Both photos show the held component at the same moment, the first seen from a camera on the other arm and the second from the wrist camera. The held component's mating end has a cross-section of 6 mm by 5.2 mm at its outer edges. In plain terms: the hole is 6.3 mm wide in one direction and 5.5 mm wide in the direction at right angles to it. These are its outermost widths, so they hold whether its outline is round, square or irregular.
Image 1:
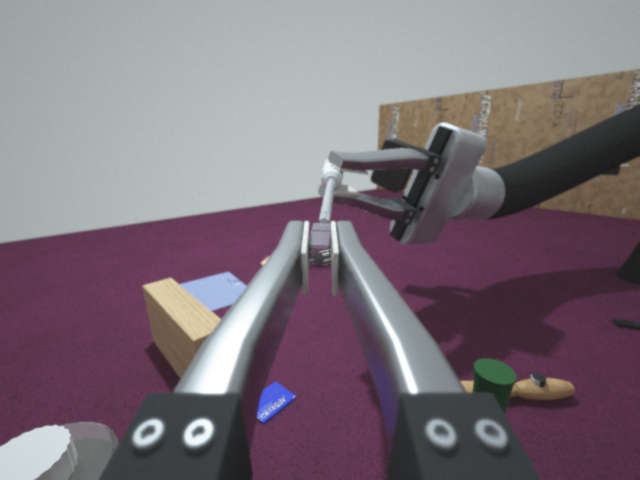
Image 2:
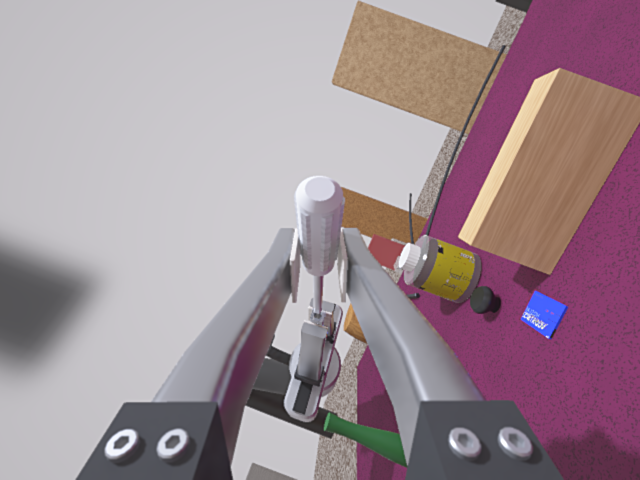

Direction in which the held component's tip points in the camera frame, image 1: [-0.08, 0.43, -0.90]
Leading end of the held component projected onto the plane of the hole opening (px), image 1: [322, 232]
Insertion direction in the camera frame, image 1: [-0.08, 0.44, -0.89]
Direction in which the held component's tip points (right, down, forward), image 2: [-0.01, 0.49, 0.87]
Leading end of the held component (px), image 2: [317, 310]
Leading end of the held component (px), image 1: [324, 222]
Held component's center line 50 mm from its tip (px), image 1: [329, 194]
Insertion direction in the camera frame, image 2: [0.00, 0.49, 0.87]
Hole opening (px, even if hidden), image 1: [322, 232]
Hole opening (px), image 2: [317, 314]
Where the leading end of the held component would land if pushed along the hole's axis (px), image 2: [317, 314]
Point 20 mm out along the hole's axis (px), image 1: [325, 217]

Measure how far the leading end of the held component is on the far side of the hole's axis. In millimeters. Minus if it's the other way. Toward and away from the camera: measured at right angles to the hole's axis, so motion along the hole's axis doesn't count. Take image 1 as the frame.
0
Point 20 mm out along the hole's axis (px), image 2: [317, 306]
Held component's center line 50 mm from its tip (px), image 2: [318, 285]
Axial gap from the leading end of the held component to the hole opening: 12 mm
